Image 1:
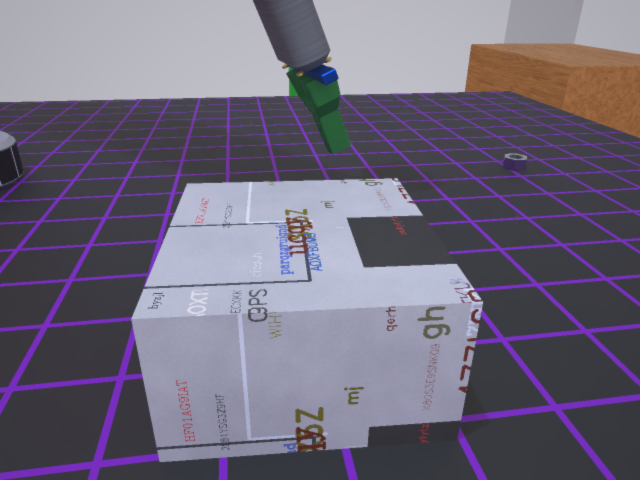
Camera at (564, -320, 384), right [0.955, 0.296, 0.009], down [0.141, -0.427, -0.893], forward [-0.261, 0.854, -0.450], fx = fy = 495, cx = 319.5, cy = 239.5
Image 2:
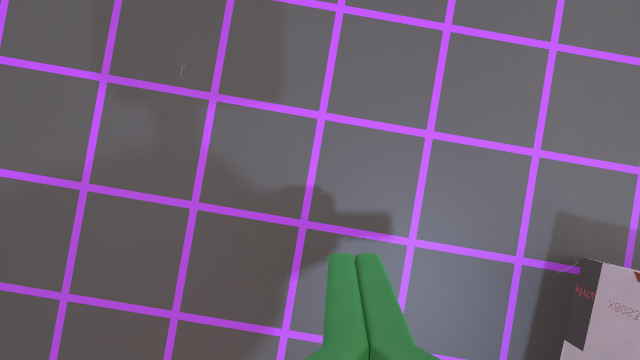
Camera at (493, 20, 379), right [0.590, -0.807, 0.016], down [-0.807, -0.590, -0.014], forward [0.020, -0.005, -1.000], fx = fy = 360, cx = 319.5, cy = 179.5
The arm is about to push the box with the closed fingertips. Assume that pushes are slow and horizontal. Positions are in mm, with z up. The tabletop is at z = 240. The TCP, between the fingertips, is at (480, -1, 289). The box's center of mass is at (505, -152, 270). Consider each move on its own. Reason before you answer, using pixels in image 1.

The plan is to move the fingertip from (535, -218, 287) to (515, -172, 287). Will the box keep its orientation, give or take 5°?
Center of mass: (301, 292)
Path: (322, 380) to (309, 285)
Looking along the push, its line passes 1 mm right of the center of mass.
That leaves almost no lever to turn it.
Answer: Yes.

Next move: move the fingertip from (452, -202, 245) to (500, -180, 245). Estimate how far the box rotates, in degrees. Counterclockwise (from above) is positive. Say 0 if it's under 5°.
Center of mass: (301, 292)
Path: (130, 388) to (266, 377)
Looking along the push, its line passes 23 mm right of the center of mass.
Pushing on the right turns it counterclockwise.
Answer: 18

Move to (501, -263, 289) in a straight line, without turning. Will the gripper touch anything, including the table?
Path of the gripper's tip: (339, 147) to (114, 476)
Height above the table: 49 mm to 49 mm
After 88 mm, a finger hits the box at (290, 181).
Answer: Yes.

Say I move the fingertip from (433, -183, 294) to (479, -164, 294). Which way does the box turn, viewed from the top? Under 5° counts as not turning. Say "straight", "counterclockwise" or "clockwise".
Center of mass: (301, 292)
Path: (100, 249) to (229, 244)
The line of the push goes through the center of mass.
That leaves almost no lever to turn it.
Answer: straight
